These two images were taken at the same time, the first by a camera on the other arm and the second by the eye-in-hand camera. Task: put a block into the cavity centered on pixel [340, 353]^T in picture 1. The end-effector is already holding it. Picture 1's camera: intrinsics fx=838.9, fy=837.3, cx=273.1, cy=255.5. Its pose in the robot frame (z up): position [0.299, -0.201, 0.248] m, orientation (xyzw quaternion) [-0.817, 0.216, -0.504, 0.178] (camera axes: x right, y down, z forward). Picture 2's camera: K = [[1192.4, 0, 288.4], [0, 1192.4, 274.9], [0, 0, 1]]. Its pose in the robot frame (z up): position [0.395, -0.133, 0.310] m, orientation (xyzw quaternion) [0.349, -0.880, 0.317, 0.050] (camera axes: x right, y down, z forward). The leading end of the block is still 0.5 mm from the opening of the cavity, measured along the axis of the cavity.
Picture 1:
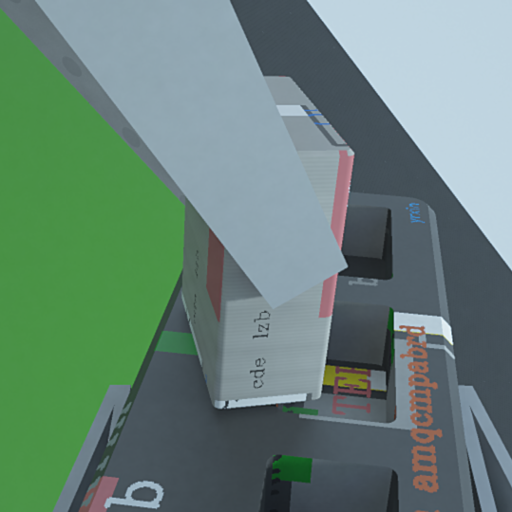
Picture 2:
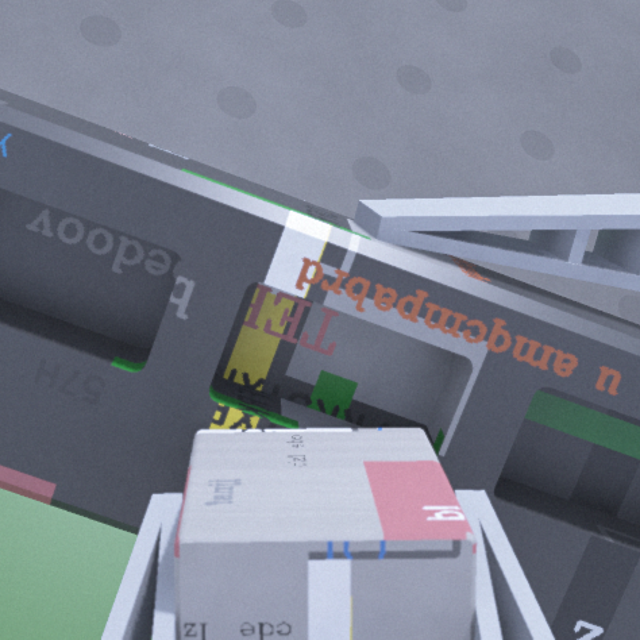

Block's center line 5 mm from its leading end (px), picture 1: [248, 313]
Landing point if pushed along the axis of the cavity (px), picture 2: [309, 484]
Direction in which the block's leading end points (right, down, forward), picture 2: [-0.02, -0.15, 0.99]
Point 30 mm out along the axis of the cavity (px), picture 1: [362, 142]

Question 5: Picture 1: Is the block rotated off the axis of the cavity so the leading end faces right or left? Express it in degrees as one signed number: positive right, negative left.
-2

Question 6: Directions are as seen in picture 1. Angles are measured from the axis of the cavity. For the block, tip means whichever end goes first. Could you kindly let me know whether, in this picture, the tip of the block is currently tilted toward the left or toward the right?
The tip is tilted toward the left.
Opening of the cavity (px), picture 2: [340, 379]
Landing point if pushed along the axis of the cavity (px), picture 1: [245, 348]
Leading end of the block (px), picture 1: [245, 345]

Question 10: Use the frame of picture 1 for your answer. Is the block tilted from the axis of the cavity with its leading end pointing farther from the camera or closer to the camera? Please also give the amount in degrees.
0 degrees

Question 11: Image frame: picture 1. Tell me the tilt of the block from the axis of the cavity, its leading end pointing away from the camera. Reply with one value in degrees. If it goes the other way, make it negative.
0
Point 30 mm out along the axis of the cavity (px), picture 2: [359, 472]
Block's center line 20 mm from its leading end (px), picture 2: [318, 553]
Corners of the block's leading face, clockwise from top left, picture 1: [184, 298], [268, 293], [317, 399], [216, 409]
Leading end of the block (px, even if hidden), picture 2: [310, 485]

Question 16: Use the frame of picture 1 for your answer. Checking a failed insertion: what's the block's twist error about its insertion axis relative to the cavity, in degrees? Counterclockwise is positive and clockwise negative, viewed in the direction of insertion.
21°

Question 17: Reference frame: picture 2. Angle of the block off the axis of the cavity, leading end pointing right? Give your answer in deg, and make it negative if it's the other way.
-1

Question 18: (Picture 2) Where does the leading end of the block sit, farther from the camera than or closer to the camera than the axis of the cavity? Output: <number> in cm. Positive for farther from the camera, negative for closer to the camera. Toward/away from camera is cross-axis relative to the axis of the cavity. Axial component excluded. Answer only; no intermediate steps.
+1.17
